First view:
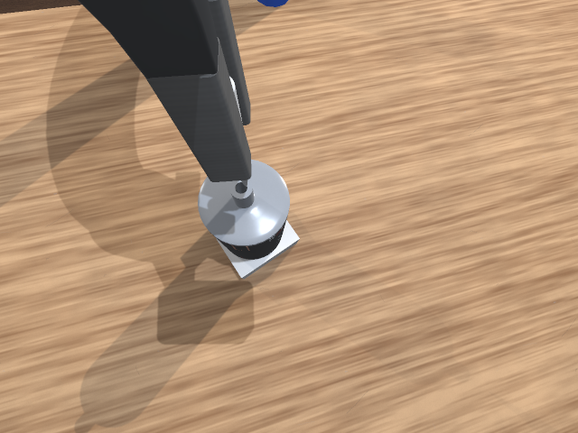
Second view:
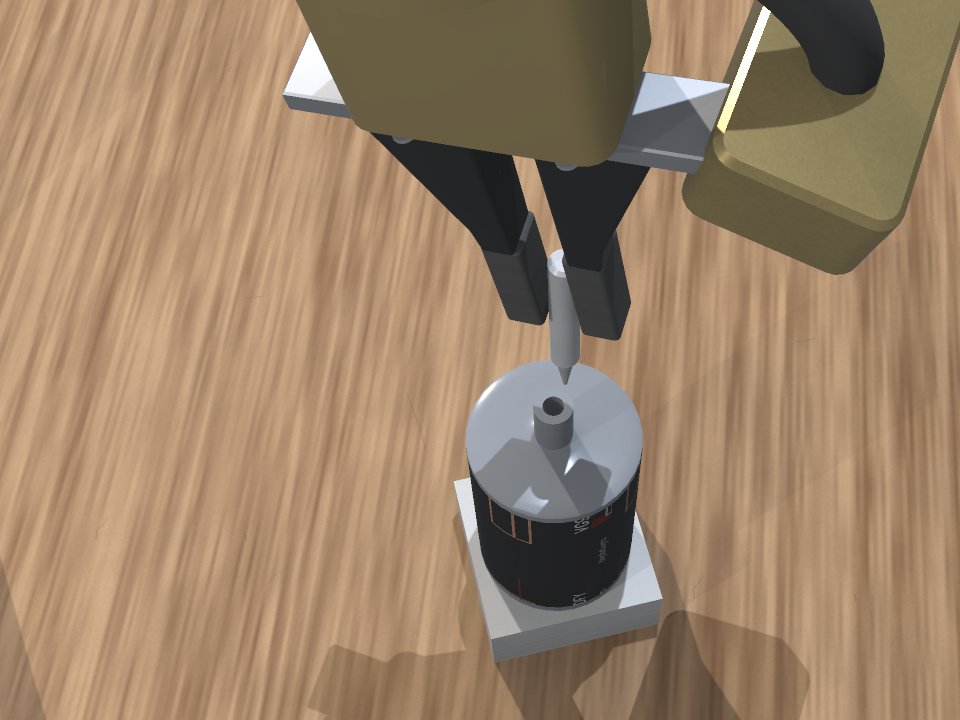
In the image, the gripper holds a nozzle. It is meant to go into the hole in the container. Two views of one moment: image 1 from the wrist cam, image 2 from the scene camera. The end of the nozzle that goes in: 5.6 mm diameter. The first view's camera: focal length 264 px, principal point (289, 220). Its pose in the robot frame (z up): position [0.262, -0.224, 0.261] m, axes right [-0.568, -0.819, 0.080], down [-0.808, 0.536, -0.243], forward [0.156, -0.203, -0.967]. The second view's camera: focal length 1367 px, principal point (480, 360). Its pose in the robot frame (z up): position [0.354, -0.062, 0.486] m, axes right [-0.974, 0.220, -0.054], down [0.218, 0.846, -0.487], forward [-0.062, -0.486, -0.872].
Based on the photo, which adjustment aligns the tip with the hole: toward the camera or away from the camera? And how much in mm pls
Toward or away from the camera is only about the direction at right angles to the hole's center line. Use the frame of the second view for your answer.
Toward, 2 mm
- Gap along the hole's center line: 10 mm
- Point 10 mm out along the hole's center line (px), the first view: (239, 180)
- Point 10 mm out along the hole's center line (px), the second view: (553, 390)
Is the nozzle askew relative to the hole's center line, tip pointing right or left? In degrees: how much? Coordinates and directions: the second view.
Right, 0.3°
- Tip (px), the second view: (565, 383)
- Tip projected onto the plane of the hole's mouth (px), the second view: (565, 399)
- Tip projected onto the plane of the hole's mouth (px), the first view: (247, 192)
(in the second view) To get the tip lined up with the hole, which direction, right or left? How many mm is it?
Left, 3 mm
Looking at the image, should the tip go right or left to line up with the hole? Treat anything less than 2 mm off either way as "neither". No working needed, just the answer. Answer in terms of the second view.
Left
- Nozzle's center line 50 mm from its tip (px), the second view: (564, 294)
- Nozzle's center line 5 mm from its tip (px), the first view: (244, 181)
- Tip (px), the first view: (246, 185)
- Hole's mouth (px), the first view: (241, 187)
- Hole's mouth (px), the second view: (553, 406)
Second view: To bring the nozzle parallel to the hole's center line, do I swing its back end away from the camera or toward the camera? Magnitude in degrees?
Away, 1.4°
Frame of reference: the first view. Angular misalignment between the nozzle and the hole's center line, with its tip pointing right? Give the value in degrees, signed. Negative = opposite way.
1.4
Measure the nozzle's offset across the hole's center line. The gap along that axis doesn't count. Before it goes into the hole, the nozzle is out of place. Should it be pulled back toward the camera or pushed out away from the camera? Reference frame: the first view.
Pushed out
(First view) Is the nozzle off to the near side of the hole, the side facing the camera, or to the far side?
near
